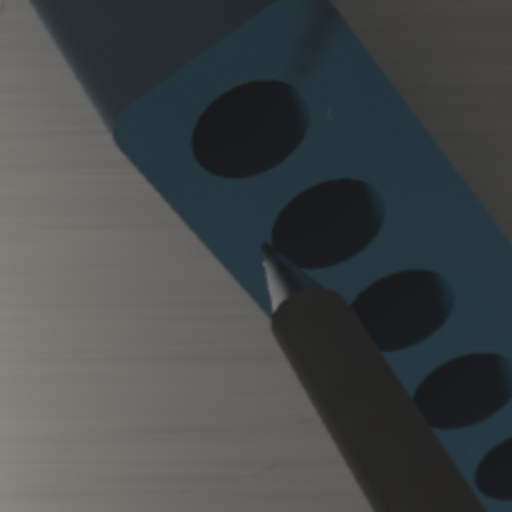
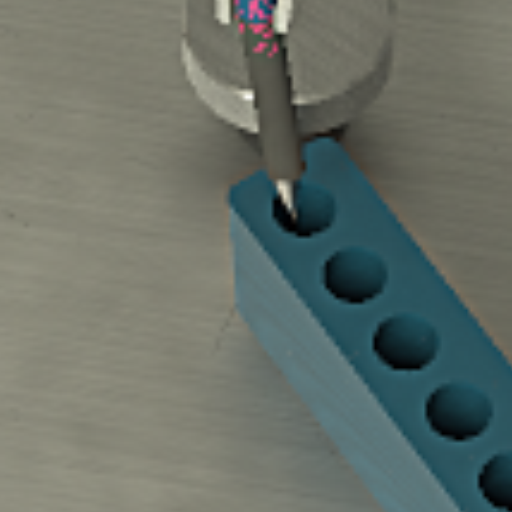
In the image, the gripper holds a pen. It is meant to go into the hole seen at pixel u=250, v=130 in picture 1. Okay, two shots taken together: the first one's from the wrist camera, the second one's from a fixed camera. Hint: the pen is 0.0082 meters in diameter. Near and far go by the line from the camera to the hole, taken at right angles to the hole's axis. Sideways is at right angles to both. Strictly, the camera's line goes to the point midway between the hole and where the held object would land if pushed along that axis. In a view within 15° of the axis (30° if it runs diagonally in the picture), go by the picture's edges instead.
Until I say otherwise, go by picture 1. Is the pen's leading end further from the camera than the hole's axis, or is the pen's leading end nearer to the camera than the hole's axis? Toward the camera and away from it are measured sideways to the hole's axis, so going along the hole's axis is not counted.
Further
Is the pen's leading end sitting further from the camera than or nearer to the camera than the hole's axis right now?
Further
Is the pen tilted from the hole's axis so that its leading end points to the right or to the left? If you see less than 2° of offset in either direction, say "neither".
neither
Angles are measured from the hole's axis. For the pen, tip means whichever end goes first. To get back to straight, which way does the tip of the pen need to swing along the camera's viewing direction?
Toward the camera
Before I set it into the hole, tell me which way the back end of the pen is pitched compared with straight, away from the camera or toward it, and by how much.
Toward the camera by 8°
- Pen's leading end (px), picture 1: (264, 244)
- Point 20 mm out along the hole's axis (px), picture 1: (318, 220)
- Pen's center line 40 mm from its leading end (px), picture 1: (387, 443)
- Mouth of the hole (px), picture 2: (304, 208)
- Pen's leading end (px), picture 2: (294, 217)
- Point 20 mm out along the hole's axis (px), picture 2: (302, 157)
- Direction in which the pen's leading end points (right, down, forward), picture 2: [0.11, 0.51, 0.85]
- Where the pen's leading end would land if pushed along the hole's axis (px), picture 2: (295, 245)
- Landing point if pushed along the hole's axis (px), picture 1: (230, 194)
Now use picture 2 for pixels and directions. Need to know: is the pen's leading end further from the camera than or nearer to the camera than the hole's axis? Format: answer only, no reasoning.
Nearer
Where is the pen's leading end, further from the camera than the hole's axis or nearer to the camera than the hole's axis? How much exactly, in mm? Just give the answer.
Nearer, 9 mm
